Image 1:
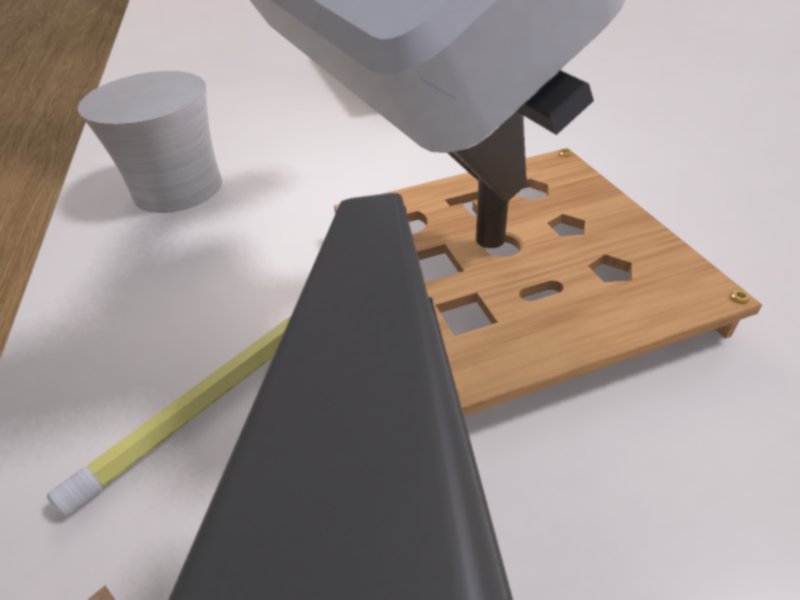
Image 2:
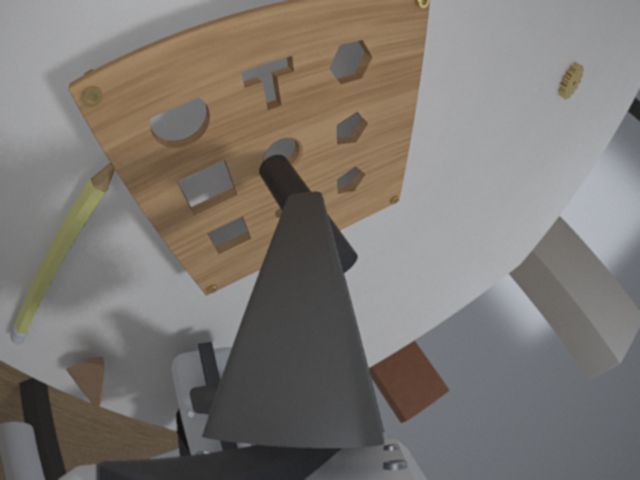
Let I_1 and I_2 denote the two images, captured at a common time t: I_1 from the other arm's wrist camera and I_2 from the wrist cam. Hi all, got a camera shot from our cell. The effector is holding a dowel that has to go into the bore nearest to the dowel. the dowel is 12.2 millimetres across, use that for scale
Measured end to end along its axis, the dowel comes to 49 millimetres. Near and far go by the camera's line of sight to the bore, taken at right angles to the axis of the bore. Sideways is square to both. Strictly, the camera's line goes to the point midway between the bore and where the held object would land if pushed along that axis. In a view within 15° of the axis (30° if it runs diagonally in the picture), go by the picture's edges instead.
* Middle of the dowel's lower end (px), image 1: [490, 239]
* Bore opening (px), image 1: [502, 243]
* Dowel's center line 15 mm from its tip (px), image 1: [492, 209]
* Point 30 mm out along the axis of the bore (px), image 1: [508, 182]
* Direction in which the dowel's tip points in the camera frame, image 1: [0.06, 0.72, 0.69]
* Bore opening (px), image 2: [283, 156]
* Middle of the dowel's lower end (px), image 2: [273, 167]
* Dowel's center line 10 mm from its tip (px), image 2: [284, 183]
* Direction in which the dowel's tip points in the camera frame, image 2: [-0.47, -0.71, 0.53]
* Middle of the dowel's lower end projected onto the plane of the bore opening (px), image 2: [269, 161]
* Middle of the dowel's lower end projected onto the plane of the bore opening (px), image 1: [489, 247]
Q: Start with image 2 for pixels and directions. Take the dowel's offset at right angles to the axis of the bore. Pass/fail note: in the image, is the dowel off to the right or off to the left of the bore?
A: Off to the left
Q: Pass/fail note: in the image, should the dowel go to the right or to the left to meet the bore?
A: To the right
